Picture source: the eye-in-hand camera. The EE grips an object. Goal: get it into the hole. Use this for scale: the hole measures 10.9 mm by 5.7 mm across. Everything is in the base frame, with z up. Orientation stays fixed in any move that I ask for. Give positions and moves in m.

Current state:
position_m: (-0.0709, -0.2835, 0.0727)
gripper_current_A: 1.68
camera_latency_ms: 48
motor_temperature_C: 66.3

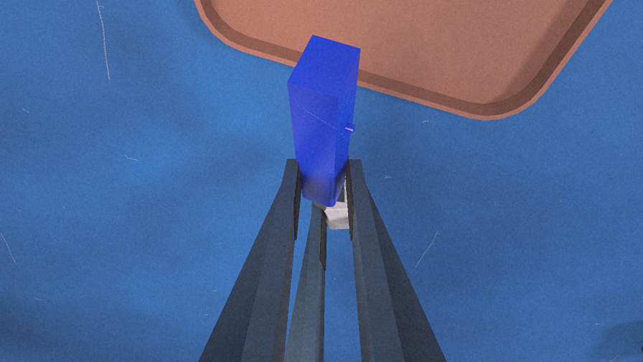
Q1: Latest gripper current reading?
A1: 1.68 A
